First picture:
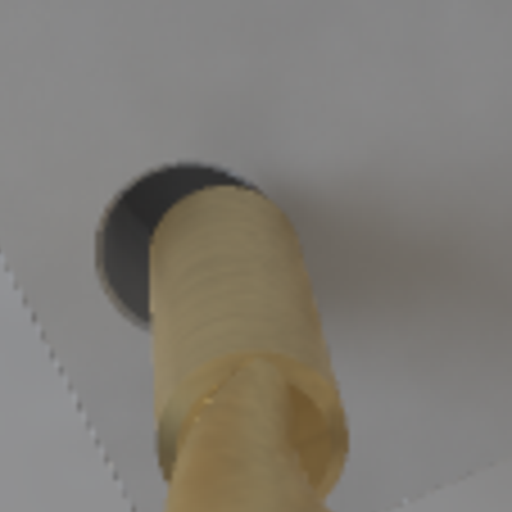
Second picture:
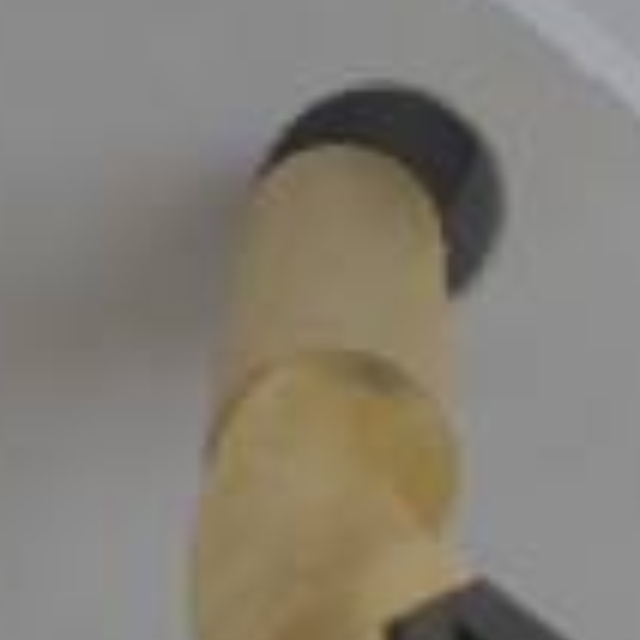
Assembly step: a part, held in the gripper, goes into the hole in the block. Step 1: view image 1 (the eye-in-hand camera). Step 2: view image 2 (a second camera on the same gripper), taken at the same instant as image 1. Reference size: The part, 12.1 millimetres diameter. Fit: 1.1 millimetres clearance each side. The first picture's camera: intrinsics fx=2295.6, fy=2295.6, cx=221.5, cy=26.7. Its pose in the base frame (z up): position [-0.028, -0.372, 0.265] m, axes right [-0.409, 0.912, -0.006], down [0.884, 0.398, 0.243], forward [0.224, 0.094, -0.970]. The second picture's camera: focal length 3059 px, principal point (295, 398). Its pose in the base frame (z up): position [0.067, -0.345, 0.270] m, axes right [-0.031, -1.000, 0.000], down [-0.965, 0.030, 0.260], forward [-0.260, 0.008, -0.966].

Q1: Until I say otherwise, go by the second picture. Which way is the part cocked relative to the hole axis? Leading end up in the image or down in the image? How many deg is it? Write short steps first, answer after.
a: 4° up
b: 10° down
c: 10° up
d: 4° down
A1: Leading end at (339, 239)
50 mm back along its center line: (327, 549)
If it were straight, that would be at (355, 479)
The difference has a component of 70.0 px down in the image
At about 21.83 px/mm, that's 70.0 / 21.83 = 3.2 mm
Its rear end leans asin(3.2 / 50) = 4° that way, so its leading end points up in the image
Answer: a
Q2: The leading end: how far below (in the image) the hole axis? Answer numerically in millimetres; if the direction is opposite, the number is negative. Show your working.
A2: Leading end at (339, 239), hole at (378, 207)
Gap along the axis ≈ 1.8 mm
Pushed straight in, it lands at (339, 233)
Its miss has a component of 25.9 px down in the image
Scale that way ≈ 16.37 px/mm
Offset = 25.9 / 16.37 = 1.6 mm
Answer: 1.6
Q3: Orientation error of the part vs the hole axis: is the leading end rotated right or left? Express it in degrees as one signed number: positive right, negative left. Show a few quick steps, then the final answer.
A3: Leading end at (339, 239)
50 mm back along its center line: (327, 549)
If it were straight, that would be at (355, 479)
The difference has a component of 28.3 px left
At about 22.84 px/mm, that's 28.3 / 22.84 = 1.2 mm
Its rear end leans asin(1.2 / 50) = 1° that way, so its leading end points right
Answer: 1
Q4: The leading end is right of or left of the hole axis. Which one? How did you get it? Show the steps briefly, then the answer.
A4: Leading end at (339, 239), hole at (378, 207)
Gap along the axis ≈ 1.8 mm
Pushed straight in, it lands at (339, 233)
Its miss has a component of 39.1 px left
Scale that way ≈ 16.69 px/mm
Offset = 39.1 / 16.69 = 2.3 mm
Answer: Left
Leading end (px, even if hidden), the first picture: (224, 255)
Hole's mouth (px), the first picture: (189, 252)
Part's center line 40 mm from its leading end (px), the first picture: (252, 442)
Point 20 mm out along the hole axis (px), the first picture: (184, 346)
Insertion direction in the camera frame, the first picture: [0.01, -0.24, 0.97]
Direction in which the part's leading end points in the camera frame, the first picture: [-0.04, -0.20, 0.98]
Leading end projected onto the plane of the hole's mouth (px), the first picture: (224, 247)
